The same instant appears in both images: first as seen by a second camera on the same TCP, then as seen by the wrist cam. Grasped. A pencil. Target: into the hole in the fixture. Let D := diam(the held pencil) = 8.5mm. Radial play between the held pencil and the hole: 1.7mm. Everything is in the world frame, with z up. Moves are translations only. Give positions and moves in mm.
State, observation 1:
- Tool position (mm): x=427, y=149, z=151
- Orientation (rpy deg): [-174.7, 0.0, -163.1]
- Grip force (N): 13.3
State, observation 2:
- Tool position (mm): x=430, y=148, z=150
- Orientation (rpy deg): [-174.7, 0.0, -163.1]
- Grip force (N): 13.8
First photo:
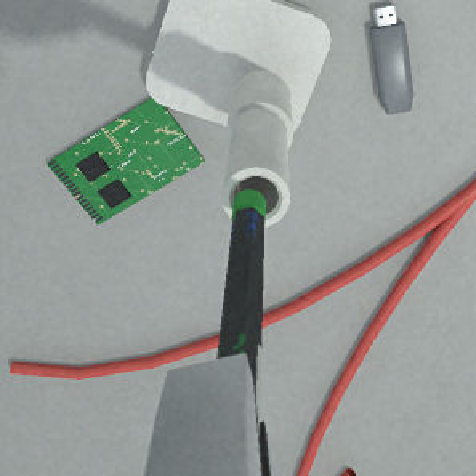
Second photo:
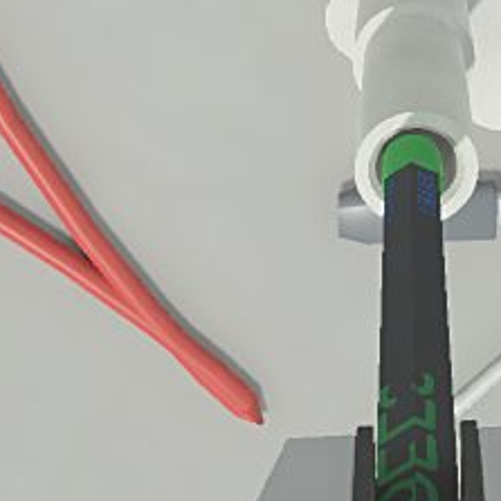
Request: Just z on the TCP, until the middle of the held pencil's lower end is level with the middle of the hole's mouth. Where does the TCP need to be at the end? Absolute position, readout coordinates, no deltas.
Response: x=430, y=148, z=150
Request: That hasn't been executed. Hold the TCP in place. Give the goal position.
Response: x=430, y=148, z=150
